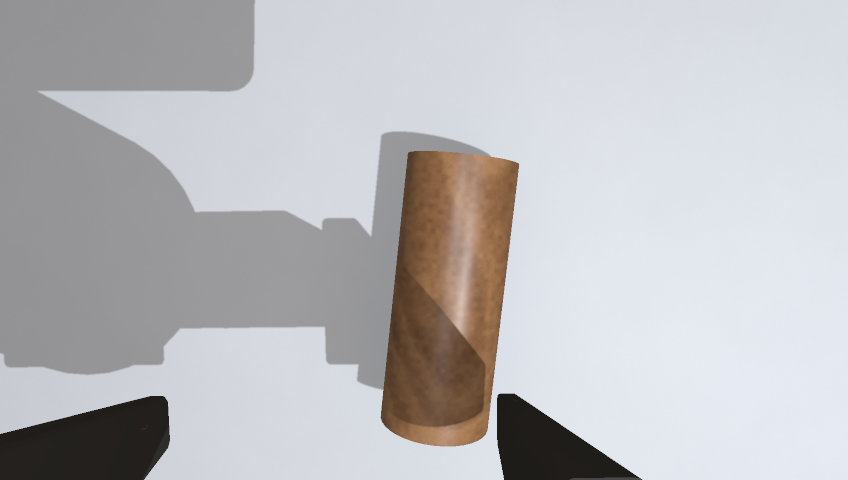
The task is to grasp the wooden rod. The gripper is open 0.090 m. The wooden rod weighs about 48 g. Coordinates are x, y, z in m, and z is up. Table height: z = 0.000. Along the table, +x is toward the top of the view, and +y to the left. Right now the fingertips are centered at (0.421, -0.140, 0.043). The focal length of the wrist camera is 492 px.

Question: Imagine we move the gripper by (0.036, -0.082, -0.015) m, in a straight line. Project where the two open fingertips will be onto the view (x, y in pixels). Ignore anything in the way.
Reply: (466, 284) and (774, 280)

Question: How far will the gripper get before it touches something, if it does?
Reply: About 0.073 m
